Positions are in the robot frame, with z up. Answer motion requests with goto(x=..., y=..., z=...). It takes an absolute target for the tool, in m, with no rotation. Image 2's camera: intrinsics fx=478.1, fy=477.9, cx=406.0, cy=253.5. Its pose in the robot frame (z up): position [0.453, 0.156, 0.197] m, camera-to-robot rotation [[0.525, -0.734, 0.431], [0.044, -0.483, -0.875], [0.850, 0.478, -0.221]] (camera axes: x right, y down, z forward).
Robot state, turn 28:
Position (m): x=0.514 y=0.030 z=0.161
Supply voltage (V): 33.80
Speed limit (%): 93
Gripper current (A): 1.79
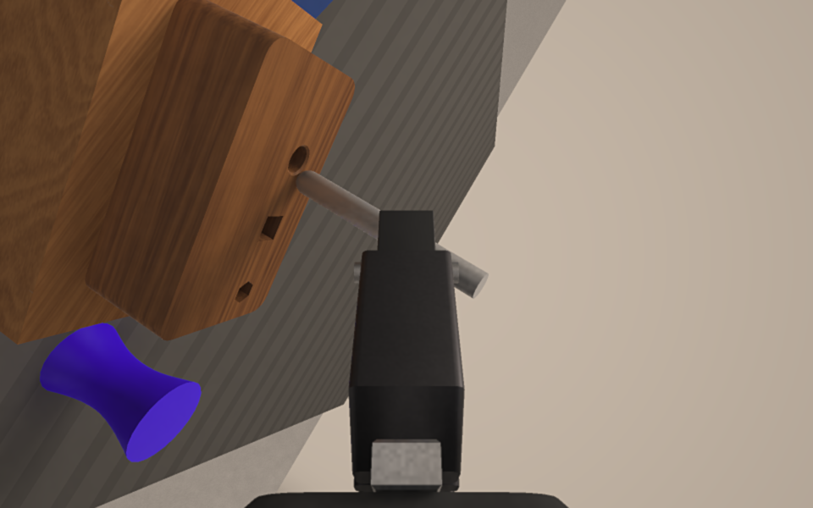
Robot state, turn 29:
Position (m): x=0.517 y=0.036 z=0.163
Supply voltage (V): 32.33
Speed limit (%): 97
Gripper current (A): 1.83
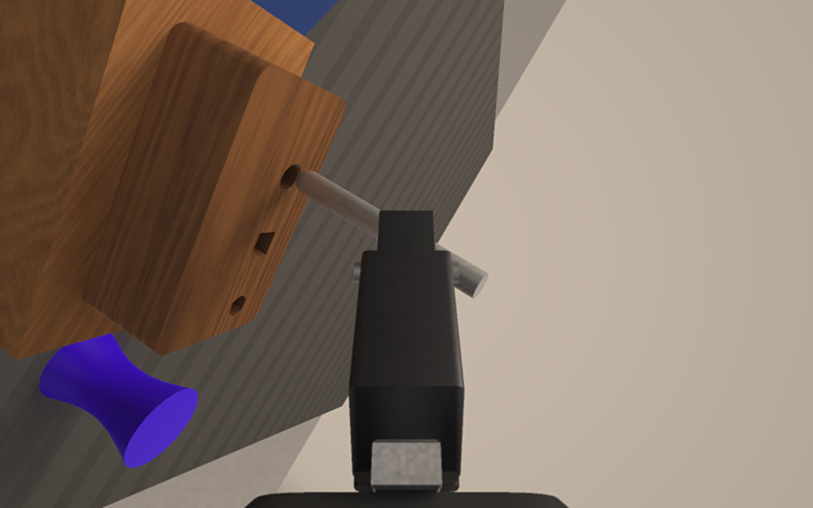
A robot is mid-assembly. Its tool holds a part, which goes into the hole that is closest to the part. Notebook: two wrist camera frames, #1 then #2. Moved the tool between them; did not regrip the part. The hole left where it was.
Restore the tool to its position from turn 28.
goto(x=0.514, y=0.030, z=0.161)
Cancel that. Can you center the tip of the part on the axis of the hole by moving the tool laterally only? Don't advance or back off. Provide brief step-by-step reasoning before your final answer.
Now at x=0.517 y=0.036 z=0.163
Move by x=-0.002 y=0.001 z=0.000
x: 0.517 - 0.002 = 0.515
y: 0.036 + 0.001 = 0.037
z: 0.163 + 0.000 = 0.163
Answer: goto(x=0.515, y=0.037, z=0.163)
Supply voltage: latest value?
32.33 V
